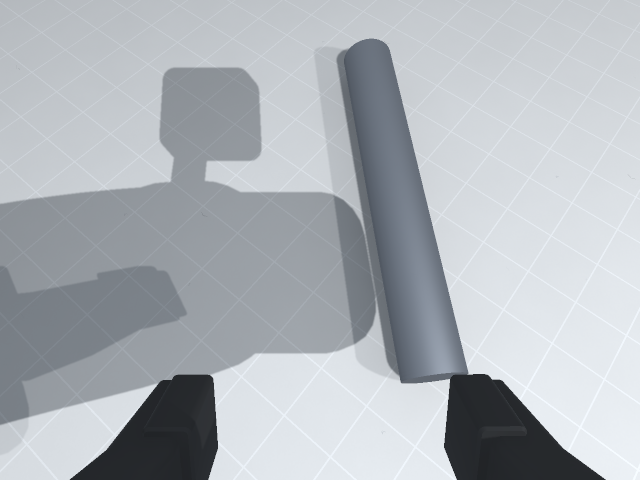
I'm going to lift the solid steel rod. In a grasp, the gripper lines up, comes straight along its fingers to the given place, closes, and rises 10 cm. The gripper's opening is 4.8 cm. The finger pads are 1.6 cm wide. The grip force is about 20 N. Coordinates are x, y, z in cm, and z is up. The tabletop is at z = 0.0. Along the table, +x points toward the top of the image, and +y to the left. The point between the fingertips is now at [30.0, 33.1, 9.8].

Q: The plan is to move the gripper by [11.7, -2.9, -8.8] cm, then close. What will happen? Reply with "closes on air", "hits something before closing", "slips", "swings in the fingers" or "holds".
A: holds

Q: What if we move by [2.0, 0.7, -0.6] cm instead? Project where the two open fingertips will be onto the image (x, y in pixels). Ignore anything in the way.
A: [203, 324] and [401, 324]

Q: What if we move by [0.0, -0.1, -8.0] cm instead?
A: [265, 425] and [392, 424]

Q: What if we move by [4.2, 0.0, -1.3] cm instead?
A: [242, 252] and [414, 252]

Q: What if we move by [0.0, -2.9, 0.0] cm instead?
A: [356, 412] and [585, 412]
